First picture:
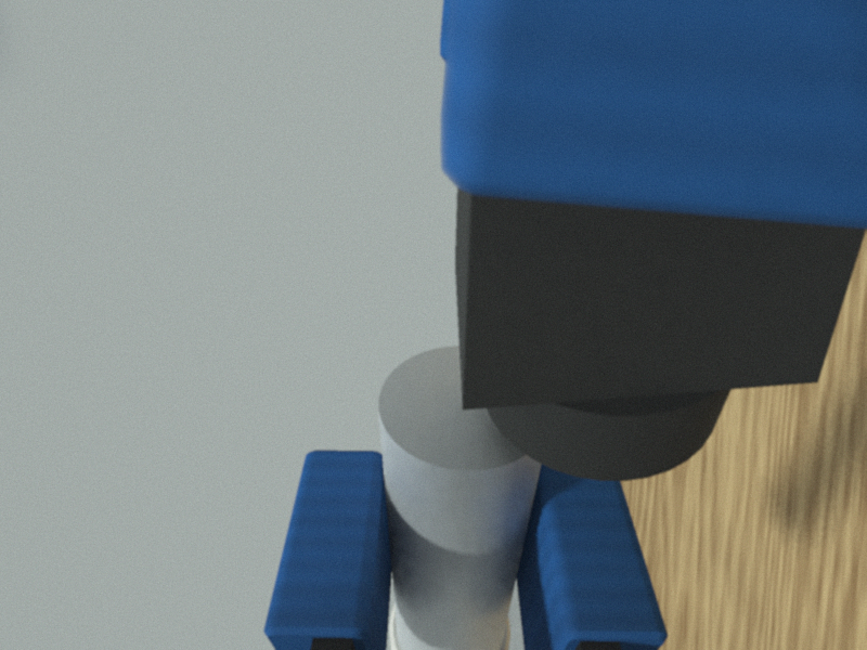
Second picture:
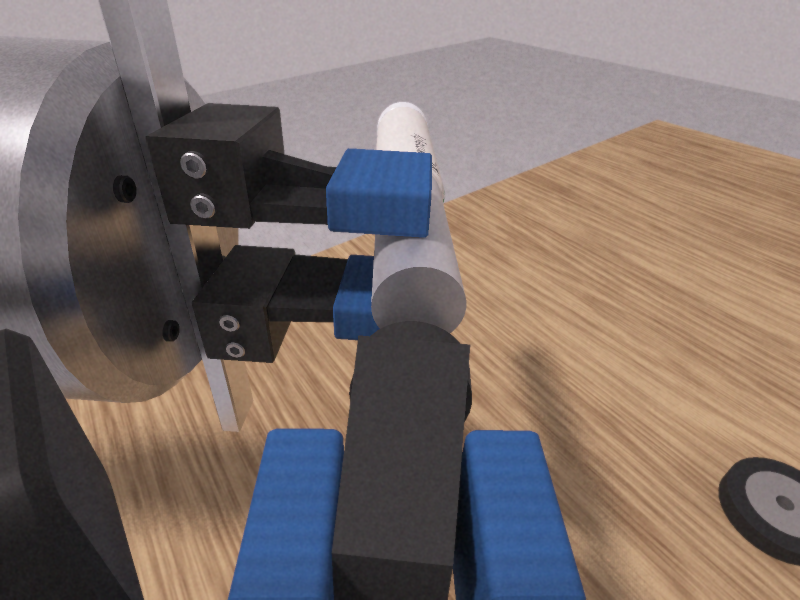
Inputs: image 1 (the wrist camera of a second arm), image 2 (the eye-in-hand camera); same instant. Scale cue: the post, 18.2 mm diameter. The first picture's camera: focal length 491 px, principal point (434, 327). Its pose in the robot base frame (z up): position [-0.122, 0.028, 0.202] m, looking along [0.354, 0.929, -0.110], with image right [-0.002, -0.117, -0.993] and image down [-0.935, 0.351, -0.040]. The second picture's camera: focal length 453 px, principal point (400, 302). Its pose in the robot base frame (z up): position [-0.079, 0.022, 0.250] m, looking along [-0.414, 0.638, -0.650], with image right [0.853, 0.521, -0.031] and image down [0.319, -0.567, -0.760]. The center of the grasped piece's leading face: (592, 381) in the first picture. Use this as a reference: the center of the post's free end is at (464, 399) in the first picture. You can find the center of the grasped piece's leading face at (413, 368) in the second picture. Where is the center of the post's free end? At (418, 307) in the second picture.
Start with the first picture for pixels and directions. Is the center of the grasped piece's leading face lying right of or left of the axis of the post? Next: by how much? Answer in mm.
right, 12.5 mm
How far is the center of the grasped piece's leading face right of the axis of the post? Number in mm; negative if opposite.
12.5
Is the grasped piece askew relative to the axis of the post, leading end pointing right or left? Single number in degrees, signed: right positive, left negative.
6
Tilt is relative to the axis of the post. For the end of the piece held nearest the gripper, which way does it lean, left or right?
left
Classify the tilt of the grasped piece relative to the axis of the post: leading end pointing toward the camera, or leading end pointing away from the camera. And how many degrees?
away, 8 deg
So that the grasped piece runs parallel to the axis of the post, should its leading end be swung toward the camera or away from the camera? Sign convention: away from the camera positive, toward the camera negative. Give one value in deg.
-8
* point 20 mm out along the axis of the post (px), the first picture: (475, 225)
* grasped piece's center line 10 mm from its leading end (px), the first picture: (603, 306)
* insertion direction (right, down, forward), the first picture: [-0.01, 0.80, 0.60]
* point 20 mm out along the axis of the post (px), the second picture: (425, 383)
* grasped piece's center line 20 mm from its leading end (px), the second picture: (405, 441)
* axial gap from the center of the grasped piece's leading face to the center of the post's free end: 3.4 mm
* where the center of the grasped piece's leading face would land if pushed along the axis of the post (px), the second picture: (412, 357)
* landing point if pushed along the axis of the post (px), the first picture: (586, 405)
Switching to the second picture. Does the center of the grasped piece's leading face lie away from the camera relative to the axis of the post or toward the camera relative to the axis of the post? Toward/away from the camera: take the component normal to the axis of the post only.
away
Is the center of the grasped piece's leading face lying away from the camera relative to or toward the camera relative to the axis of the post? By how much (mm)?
away, 12.6 mm
